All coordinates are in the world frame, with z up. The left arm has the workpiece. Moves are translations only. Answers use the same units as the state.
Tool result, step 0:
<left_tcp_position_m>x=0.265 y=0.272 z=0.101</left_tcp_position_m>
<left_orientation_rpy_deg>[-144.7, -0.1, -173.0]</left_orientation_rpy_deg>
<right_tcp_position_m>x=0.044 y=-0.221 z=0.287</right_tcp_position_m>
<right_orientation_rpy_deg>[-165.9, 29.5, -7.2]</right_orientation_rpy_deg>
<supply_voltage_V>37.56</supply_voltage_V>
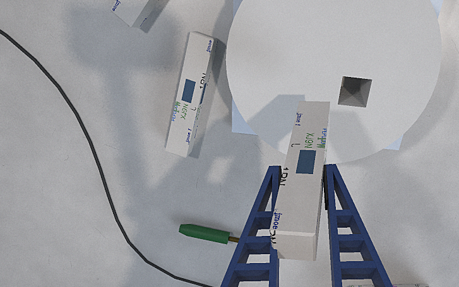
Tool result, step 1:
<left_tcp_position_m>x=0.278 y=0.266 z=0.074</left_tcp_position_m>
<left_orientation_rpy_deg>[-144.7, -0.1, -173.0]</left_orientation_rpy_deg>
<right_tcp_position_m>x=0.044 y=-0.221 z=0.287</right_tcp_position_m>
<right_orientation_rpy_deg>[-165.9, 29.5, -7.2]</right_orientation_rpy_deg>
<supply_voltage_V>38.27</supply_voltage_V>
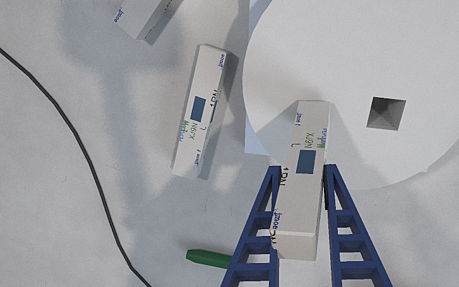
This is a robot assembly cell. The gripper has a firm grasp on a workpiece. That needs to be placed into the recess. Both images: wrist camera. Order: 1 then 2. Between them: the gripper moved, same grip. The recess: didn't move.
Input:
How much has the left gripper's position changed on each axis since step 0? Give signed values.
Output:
x=0.013 y=-0.006 z=-0.027
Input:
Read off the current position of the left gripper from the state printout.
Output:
x=0.278 y=0.266 z=0.074
